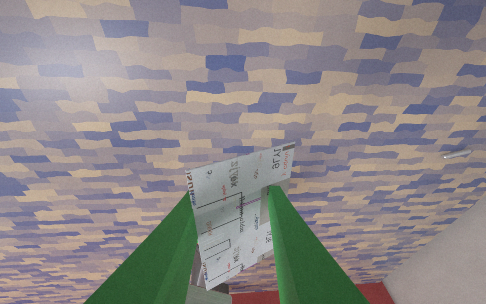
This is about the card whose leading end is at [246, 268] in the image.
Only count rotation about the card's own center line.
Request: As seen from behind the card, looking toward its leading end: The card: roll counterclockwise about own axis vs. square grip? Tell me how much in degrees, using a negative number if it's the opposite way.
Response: 28
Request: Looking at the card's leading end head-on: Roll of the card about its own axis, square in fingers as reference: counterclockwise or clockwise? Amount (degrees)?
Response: 28 deg clockwise
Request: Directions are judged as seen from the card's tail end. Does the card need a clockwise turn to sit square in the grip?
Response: Yes
